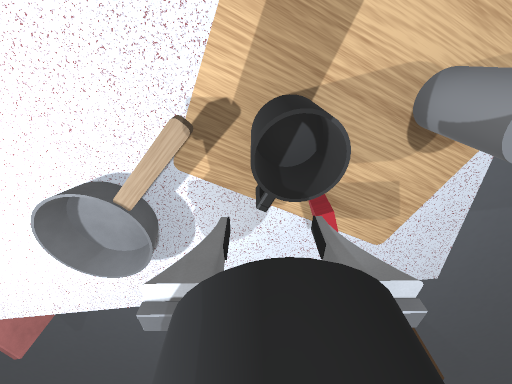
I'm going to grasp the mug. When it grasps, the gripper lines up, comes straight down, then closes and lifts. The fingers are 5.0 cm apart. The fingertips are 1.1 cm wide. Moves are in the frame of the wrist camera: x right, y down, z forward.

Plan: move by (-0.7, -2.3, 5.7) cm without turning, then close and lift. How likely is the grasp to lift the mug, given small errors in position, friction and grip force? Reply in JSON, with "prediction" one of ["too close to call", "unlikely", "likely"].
{"prediction": "unlikely"}
